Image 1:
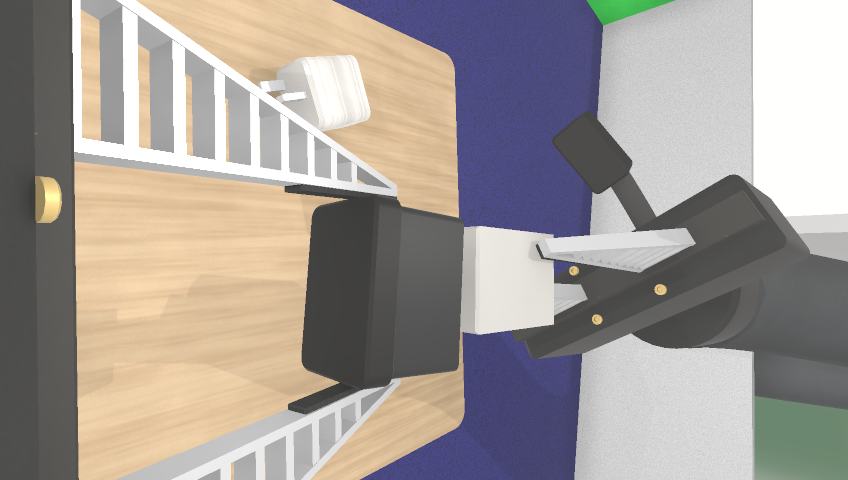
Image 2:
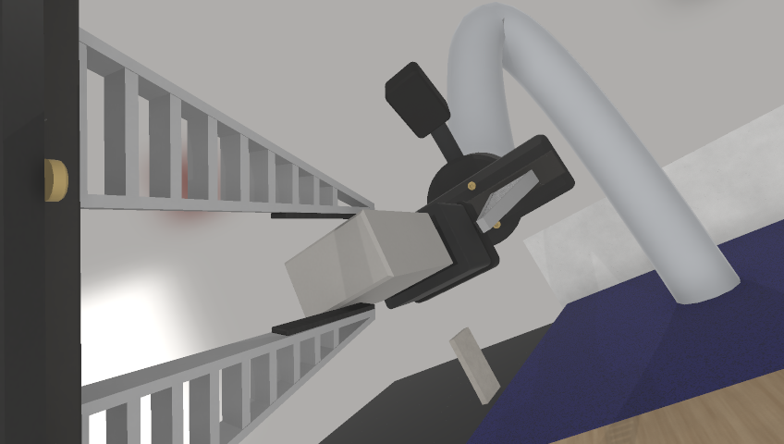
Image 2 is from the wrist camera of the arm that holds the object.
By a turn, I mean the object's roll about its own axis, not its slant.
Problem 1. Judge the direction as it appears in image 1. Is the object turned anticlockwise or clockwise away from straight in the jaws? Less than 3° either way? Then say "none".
Clockwise

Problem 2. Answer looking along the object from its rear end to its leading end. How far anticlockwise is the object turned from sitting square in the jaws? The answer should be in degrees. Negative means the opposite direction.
+29

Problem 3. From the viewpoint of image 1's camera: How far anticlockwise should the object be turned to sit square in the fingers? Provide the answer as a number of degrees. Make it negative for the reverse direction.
+29
